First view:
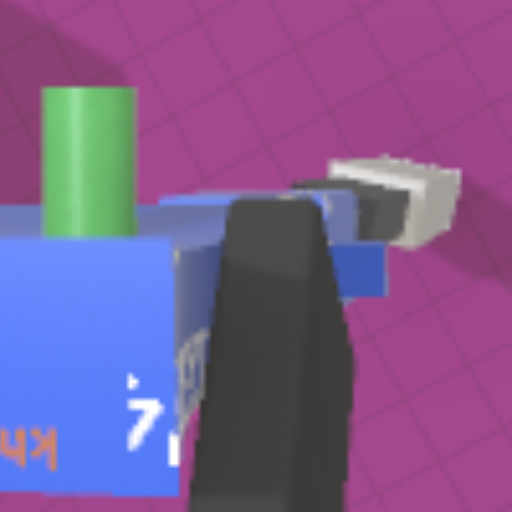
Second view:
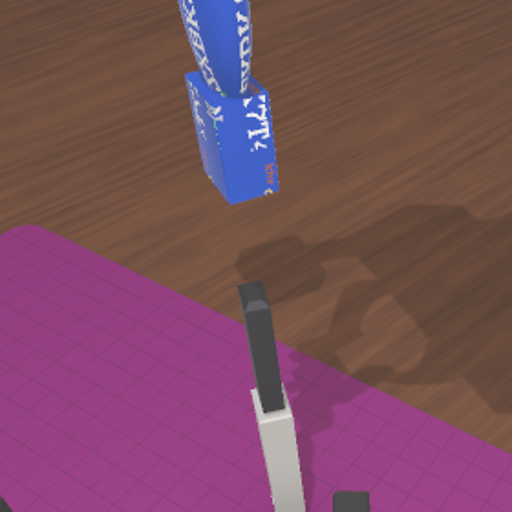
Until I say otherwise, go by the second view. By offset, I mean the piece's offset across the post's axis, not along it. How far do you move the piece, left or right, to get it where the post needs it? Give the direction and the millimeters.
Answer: 1.6 mm left

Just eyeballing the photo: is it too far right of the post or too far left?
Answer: It's too far right.

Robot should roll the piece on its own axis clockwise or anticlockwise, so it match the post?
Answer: clockwise
